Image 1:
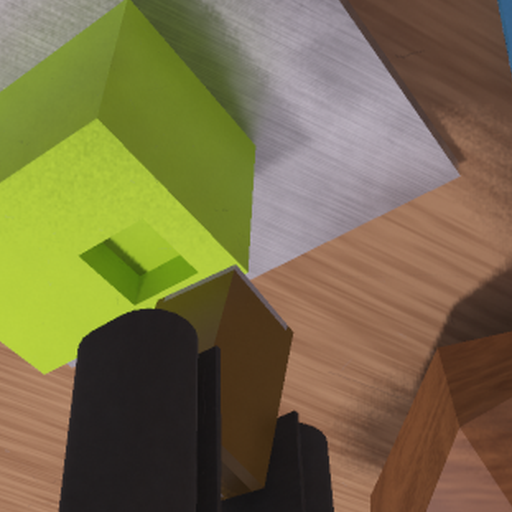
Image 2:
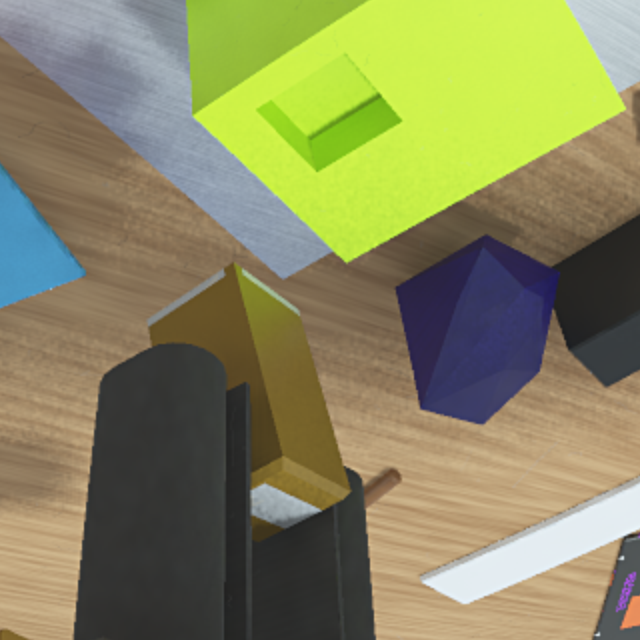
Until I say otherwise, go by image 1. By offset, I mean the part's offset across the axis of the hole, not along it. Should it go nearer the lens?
No

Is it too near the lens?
Yes

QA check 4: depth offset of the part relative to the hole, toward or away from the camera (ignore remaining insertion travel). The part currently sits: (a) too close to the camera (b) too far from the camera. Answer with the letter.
a

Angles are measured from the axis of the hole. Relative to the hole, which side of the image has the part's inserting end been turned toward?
Right

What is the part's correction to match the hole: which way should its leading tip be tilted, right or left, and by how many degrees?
Left, 7.5 degrees

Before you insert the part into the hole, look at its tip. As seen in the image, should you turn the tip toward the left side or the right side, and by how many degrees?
The left side, 7.5 degrees

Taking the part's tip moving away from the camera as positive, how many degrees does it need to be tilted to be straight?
-2.5°

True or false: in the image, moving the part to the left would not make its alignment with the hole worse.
True

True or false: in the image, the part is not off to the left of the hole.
True
